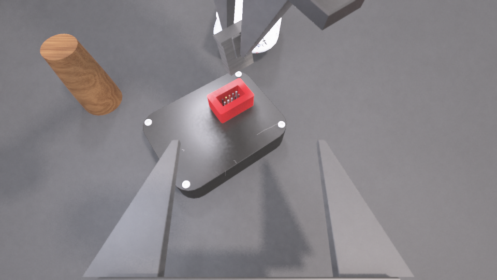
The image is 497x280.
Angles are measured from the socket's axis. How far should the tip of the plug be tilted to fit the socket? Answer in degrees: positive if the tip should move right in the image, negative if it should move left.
-9°
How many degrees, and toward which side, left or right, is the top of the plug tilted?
9 degrees, left
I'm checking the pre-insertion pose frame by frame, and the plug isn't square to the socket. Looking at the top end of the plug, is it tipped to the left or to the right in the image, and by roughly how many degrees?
To the left, about 9°
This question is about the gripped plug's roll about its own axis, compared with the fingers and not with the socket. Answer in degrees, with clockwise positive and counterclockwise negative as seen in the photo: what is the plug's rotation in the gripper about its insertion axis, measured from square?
+4°
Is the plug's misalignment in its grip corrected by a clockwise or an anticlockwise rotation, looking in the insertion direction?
Anticlockwise
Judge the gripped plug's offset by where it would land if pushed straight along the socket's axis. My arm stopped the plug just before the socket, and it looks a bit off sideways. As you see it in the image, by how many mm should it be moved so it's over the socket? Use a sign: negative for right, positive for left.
+6 mm
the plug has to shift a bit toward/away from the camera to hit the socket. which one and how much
toward, 11 mm
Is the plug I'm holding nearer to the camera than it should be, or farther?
It's farther than it should be.
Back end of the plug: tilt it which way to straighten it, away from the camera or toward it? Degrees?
Toward the camera, 5°
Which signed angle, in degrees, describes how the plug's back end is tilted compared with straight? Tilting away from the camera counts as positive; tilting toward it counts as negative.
+5°
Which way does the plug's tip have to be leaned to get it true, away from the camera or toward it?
Away
